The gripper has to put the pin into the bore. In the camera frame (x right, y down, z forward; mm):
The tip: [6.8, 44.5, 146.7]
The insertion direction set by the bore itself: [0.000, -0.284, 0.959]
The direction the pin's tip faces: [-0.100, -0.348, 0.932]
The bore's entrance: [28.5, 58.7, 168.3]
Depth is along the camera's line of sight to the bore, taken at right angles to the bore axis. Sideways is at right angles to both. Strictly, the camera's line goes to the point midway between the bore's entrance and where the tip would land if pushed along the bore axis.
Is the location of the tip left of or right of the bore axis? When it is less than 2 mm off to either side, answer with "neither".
left

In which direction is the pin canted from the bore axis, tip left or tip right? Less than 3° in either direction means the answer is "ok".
left

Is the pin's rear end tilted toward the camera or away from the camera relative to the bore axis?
away

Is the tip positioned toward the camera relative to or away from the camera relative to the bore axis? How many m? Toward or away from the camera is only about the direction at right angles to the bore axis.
0.023 m toward
